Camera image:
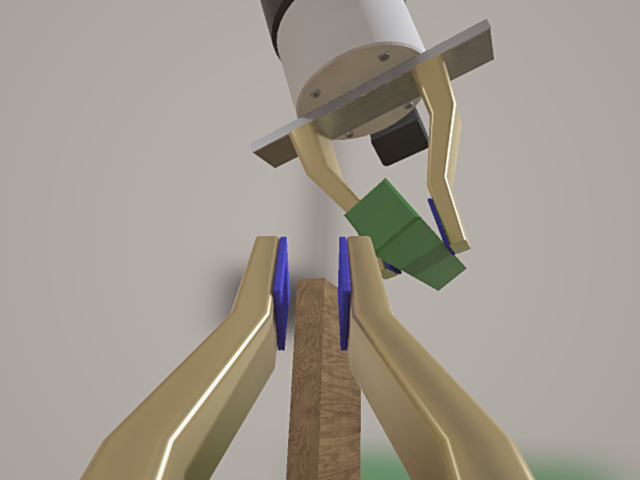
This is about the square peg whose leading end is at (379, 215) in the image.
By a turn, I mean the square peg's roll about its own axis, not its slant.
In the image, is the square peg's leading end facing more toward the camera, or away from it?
Toward

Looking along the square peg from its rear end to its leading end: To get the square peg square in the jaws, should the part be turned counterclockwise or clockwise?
Counterclockwise

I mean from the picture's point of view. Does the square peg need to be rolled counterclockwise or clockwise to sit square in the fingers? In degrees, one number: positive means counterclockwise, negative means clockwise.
-20

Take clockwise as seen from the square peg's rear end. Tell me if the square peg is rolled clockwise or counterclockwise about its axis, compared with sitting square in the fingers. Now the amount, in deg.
Clockwise, 20°
